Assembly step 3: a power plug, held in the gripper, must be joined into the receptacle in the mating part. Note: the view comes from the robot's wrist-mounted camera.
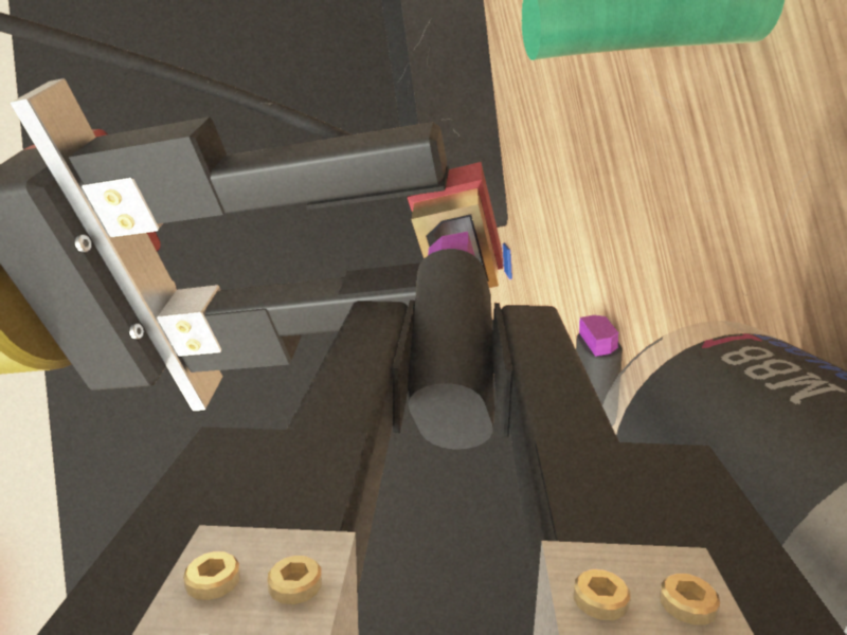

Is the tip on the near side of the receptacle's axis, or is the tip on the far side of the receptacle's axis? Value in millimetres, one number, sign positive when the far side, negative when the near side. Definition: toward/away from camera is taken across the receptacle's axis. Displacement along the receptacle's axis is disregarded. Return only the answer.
-0.3
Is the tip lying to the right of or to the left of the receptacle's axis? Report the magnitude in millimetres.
left, 0.1 mm
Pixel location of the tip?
(455, 263)
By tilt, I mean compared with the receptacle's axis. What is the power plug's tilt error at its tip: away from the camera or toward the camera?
The tip is off by 8.5° toward the camera.
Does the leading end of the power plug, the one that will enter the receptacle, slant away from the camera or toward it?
toward
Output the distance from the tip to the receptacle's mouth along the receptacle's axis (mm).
5.3 mm
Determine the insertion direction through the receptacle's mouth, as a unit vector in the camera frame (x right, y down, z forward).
[0.06, -0.60, 0.80]
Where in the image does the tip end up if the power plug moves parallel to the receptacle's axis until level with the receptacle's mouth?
(456, 252)
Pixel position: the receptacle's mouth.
(456, 253)
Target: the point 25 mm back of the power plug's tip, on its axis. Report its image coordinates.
(453, 331)
